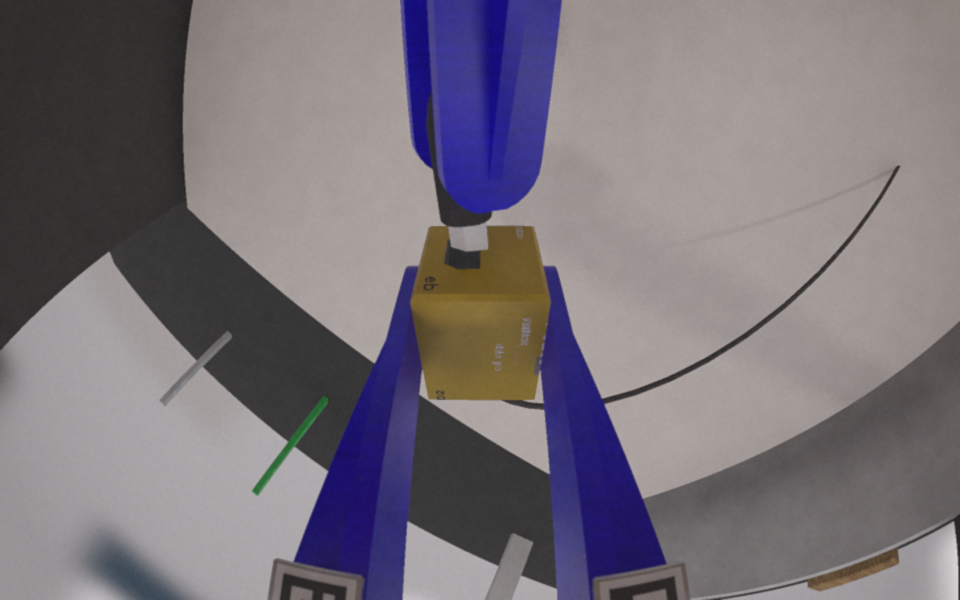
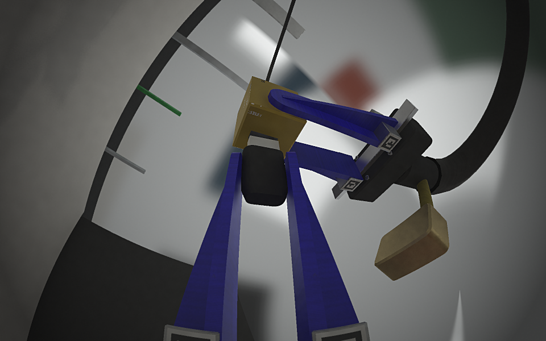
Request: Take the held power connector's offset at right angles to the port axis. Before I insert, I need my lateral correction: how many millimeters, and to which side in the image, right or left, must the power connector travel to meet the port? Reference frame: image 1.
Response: 2 mm, left
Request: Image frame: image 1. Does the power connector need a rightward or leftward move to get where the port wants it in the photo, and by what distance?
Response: Leftward, 2 mm
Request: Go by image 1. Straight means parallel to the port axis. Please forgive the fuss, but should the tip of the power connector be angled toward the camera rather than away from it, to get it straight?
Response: Yes
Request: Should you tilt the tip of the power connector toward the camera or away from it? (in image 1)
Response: toward
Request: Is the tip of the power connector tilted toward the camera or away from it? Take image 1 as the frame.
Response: away
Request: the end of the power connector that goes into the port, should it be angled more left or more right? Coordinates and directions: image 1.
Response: left
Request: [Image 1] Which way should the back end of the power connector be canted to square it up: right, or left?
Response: It should be canted right.
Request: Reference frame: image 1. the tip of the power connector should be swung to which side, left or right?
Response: left
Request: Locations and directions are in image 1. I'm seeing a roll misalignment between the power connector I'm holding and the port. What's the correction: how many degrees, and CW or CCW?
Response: 4° CW
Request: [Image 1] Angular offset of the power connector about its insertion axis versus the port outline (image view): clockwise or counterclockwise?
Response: counterclockwise
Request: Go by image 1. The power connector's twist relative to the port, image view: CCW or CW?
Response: CCW
